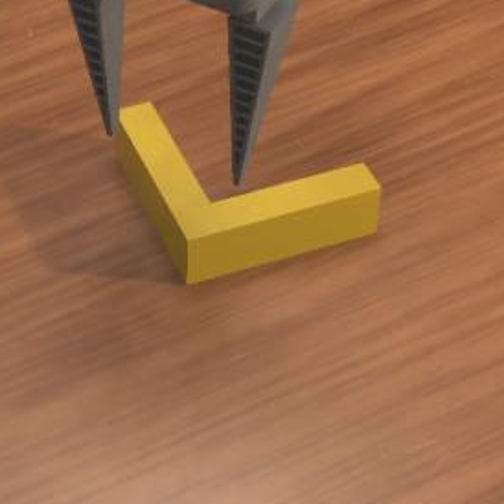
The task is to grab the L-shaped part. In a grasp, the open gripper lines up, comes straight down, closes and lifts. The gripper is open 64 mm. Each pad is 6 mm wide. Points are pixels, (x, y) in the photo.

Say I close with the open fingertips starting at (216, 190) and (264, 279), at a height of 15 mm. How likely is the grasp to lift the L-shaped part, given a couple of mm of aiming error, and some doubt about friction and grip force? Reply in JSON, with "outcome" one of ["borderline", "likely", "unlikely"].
{"outcome": "likely"}
